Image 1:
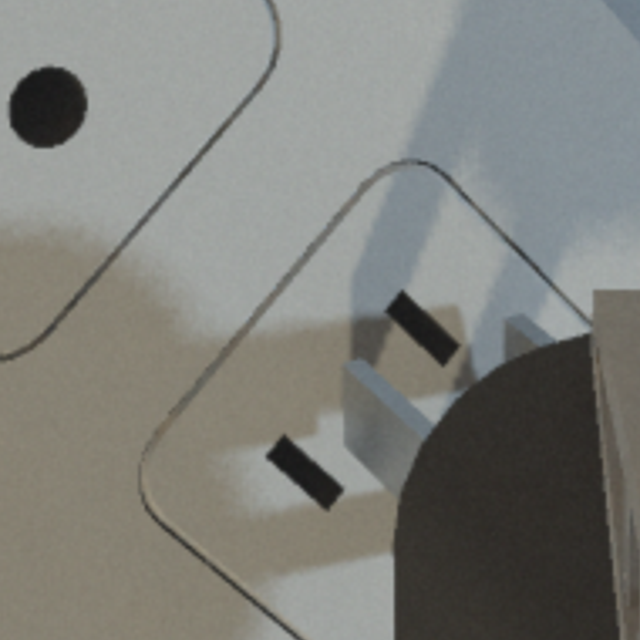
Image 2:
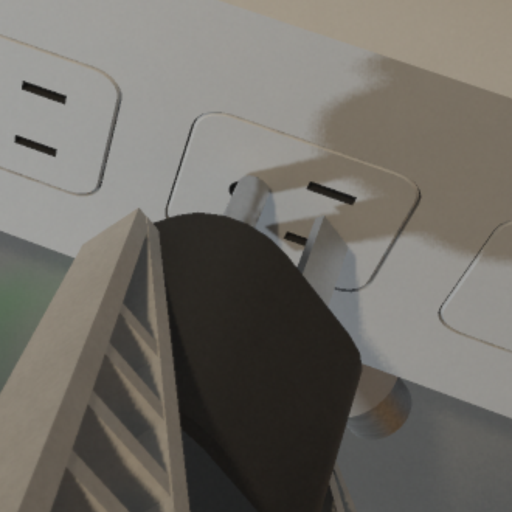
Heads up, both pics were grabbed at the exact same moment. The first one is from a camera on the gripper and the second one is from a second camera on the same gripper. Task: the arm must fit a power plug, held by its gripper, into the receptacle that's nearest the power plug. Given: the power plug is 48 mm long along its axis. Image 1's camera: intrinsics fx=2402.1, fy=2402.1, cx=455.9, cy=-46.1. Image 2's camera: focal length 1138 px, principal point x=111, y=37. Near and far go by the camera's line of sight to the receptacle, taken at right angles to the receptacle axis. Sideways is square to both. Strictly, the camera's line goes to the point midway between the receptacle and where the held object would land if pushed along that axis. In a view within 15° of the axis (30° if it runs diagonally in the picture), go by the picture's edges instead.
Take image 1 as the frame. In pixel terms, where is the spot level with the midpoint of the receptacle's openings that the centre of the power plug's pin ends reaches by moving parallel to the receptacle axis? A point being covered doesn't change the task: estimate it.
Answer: x=424, y=436
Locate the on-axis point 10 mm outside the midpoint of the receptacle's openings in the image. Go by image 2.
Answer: x=270, y=261
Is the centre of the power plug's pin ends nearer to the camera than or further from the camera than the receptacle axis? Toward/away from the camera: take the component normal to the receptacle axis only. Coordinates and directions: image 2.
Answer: further
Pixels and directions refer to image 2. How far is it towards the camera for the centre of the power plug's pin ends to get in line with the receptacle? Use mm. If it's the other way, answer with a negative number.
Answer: 1
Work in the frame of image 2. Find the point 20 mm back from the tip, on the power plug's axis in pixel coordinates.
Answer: x=234, y=317
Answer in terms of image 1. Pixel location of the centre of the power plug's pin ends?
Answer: x=432, y=441
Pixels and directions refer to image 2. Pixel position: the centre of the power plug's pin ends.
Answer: x=277, y=215
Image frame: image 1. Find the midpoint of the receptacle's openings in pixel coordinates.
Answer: x=409, y=441
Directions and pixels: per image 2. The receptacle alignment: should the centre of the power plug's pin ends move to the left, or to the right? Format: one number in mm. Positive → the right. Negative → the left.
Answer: 1
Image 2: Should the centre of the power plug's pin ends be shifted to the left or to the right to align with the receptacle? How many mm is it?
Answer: 1 mm right
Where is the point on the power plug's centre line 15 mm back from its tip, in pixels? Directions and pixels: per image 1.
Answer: x=545, y=545
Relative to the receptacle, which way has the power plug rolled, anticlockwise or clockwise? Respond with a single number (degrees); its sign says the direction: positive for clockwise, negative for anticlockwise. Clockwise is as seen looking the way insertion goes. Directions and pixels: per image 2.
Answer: 39
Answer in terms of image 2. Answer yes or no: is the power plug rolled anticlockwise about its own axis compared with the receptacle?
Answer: no
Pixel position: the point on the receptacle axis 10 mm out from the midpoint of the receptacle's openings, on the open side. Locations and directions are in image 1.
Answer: x=482, y=490
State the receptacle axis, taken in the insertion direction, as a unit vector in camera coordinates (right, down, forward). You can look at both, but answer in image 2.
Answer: [0.31, -0.66, 0.68]
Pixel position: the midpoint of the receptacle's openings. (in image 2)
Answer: x=284, y=206
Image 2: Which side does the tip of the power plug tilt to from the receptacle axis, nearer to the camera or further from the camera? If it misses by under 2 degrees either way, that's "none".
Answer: further
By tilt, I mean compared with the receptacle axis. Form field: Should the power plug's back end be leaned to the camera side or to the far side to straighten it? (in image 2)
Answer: The back end should be leaned 6° to the far side.
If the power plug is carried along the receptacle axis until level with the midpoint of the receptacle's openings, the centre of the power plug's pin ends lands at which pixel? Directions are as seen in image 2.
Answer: x=279, y=209
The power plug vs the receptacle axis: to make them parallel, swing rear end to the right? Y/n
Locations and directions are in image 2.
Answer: yes
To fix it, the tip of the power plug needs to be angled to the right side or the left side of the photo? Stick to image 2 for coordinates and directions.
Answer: It needs to be angled to the left side.
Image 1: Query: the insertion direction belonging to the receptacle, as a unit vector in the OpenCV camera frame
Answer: [-0.50, -0.15, 0.86]
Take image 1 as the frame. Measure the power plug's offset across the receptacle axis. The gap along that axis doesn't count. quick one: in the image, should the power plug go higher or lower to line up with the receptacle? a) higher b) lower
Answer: b
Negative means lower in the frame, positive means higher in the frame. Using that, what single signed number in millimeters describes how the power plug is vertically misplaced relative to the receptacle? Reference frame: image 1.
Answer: +1 mm
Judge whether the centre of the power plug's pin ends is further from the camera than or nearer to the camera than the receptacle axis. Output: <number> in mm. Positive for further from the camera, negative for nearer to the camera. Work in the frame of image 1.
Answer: 1
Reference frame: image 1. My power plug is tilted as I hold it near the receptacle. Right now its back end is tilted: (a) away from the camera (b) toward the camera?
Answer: a
